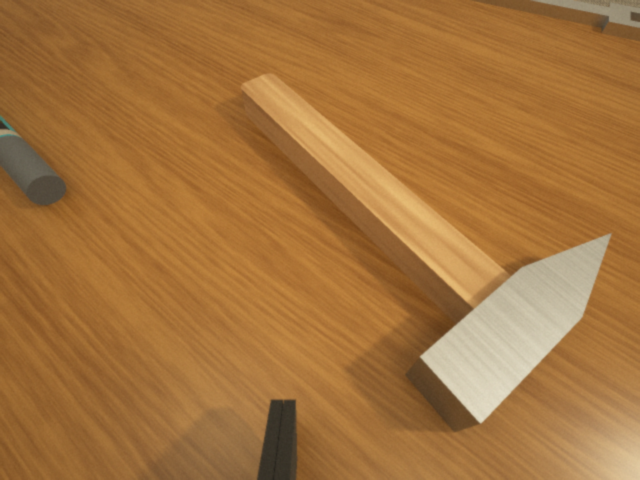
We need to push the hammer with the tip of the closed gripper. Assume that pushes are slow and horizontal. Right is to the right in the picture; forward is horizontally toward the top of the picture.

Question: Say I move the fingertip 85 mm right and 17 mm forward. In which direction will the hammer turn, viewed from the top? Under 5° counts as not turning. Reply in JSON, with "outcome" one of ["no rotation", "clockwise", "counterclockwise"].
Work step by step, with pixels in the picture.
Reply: The push goes from (284, 428) to (540, 372).
In the picture, it goes mostly right.
The center of mass is at (487, 308). Projected to the push's height, it's at (490, 305).
The push's line passes below the center of mass.
Pushing right, below the center of mass, turns it counterclockwise.
Answer: {"outcome": "counterclockwise"}
